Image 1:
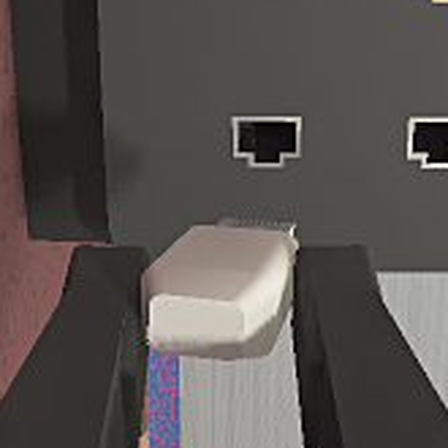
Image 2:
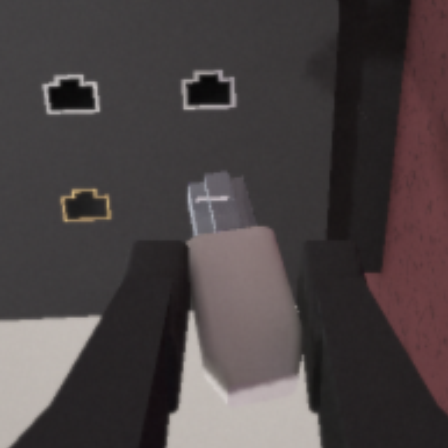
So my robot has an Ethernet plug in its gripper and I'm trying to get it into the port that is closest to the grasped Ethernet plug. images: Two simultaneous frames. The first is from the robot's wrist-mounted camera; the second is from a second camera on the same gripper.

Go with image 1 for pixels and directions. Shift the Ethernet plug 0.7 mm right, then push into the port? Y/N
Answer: No. Swing the Ethernet plug's rear end 8.8 deg right and 13.0 deg farther from the camera, pivoting on its tip. Then make that move, and slide it straight in.
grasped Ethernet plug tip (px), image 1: (257, 240)
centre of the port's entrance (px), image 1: (266, 137)
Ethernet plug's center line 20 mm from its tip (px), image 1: (234, 273)
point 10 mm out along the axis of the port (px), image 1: (265, 155)
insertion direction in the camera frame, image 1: [0.06, -0.26, 0.96]
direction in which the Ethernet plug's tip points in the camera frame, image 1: [0.21, -0.03, 0.98]
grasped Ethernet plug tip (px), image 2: (215, 190)
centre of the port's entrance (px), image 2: (208, 93)
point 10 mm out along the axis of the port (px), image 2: (209, 110)
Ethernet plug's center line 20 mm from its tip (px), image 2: (234, 269)
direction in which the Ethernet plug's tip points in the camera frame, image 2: [-0.21, -0.62, 0.76]
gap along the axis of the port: 46.0 mm
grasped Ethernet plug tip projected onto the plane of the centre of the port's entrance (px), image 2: (211, 92)
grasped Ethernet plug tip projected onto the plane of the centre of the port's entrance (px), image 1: (263, 138)
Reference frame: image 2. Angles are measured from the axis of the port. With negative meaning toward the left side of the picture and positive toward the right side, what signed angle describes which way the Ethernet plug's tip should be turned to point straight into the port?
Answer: +8.2°
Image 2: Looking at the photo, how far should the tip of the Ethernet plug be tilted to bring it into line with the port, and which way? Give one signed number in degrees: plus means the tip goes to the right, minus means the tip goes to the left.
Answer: 8.2°
